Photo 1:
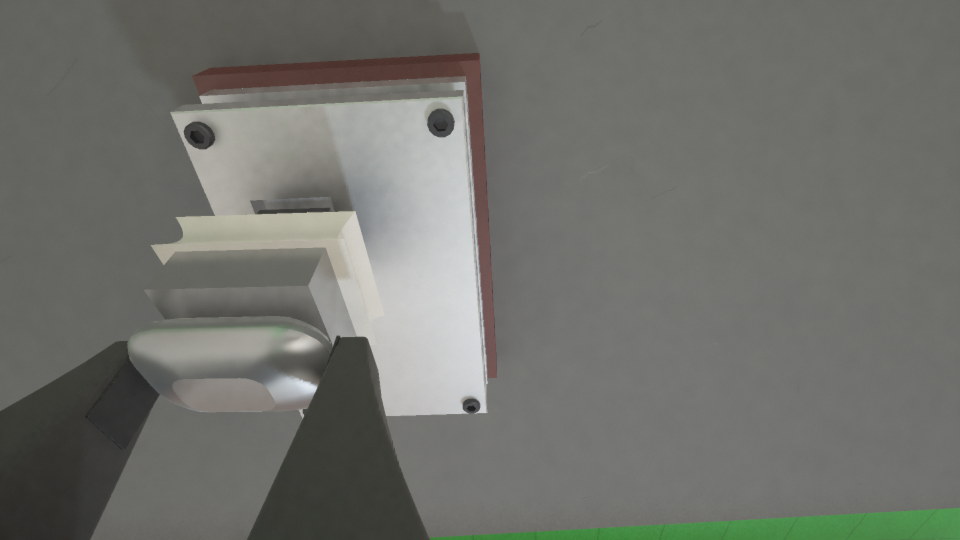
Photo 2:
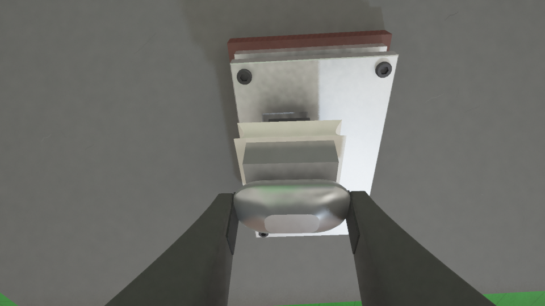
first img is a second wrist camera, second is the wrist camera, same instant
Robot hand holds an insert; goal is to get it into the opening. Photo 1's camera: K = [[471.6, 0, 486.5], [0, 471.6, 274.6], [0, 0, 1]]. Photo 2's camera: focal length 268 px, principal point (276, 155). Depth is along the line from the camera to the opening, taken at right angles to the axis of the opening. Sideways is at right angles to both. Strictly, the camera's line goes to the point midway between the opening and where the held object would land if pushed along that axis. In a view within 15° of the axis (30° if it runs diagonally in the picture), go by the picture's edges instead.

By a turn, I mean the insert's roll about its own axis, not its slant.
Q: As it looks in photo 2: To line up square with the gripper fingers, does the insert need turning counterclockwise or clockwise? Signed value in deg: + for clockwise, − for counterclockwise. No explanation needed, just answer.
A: 0
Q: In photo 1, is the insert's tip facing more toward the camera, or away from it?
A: away
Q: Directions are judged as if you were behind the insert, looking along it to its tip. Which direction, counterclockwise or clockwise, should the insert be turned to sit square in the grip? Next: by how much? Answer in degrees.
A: 0°
